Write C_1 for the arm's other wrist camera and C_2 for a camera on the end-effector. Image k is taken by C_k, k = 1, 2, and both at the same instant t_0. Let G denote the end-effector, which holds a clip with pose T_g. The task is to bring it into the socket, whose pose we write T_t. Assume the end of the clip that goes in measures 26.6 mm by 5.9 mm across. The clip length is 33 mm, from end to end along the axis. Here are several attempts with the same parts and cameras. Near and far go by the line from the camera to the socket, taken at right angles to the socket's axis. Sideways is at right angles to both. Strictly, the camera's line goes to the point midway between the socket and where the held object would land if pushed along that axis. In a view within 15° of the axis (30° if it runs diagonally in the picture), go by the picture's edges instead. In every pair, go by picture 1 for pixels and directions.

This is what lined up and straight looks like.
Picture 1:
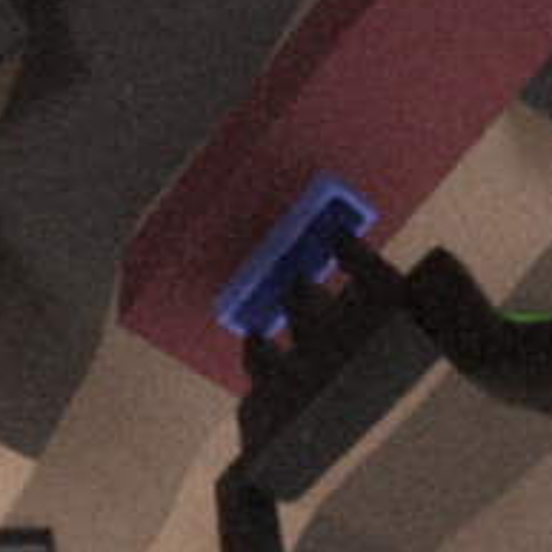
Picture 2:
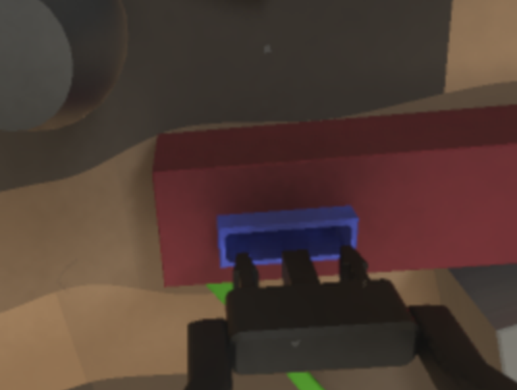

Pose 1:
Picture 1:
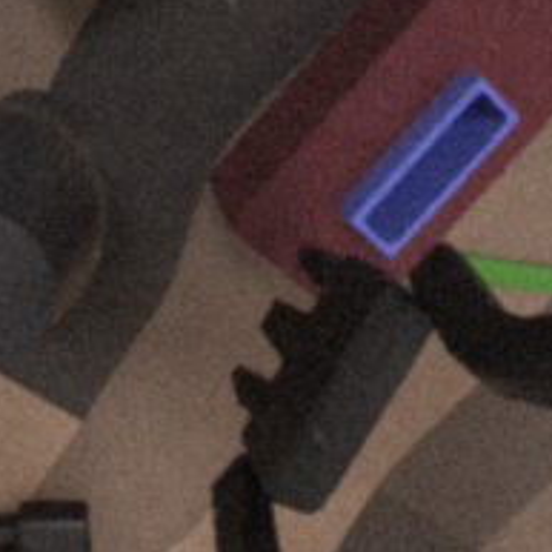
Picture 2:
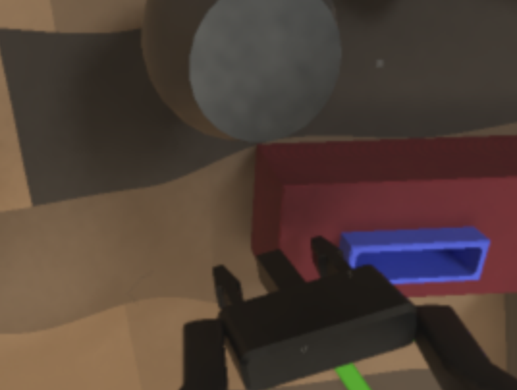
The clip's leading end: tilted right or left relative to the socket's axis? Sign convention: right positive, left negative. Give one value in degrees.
-4

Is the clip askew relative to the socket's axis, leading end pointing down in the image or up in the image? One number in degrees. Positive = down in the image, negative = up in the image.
+5
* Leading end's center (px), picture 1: (282, 318)
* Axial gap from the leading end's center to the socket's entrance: 2 mm

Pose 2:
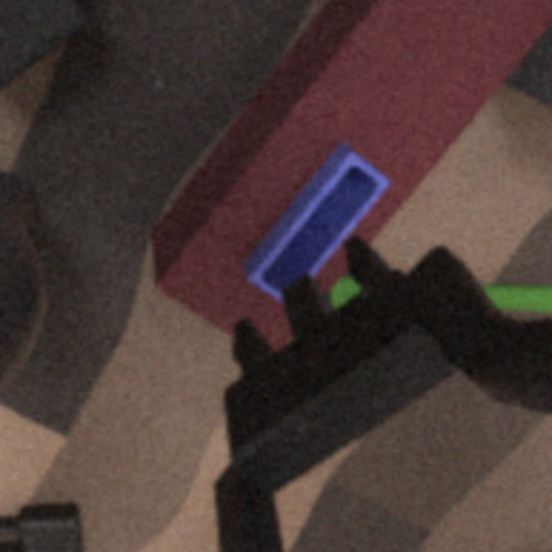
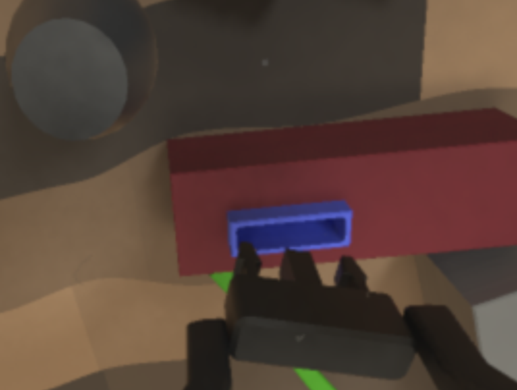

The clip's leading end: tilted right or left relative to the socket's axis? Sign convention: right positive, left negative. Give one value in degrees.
+3

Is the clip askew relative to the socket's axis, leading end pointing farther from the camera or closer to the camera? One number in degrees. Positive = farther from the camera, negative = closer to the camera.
-1
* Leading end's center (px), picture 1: (304, 293)
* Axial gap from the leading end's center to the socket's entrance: 26 mm
